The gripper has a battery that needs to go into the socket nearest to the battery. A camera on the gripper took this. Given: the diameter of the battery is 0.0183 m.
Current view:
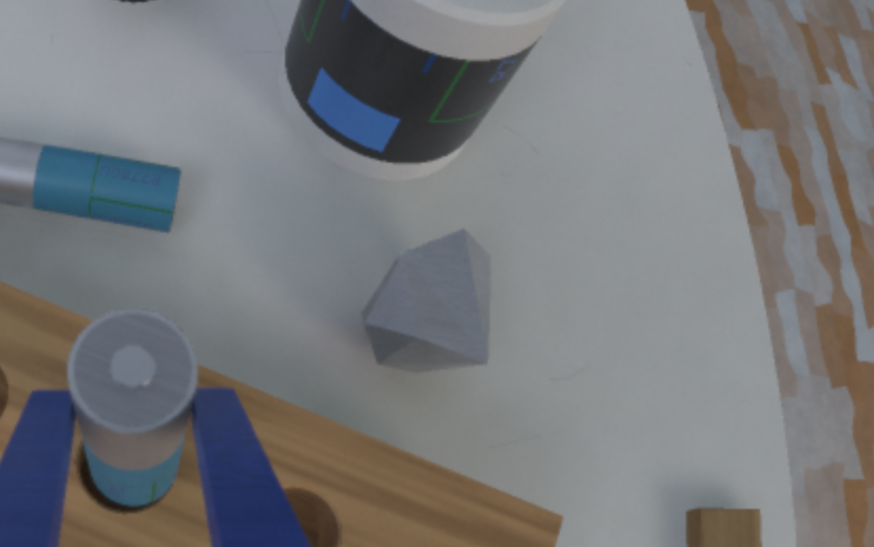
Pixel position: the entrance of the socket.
(126, 463)
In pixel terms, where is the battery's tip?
(133, 462)
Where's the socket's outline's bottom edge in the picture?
(126, 510)
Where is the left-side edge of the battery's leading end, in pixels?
(89, 462)
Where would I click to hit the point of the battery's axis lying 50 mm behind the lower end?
(133, 397)
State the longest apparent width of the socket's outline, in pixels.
95 px
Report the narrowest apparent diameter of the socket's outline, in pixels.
92 px
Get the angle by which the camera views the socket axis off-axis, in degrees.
10.6°
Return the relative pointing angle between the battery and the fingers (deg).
36.5°
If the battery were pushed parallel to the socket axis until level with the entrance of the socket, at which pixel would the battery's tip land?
(133, 463)
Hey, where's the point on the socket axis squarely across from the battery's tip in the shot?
(126, 462)
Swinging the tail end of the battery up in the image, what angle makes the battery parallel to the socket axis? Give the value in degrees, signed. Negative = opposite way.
-1.1
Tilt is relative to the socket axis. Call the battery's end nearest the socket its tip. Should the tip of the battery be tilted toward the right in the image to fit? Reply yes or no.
no
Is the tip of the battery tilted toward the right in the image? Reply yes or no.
yes
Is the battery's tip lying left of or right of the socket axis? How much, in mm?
Right, 1.5 mm
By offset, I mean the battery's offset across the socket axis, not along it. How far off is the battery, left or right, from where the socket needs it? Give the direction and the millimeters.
1.5 mm right
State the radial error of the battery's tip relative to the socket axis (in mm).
1.5 mm
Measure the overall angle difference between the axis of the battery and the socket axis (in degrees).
3.0°
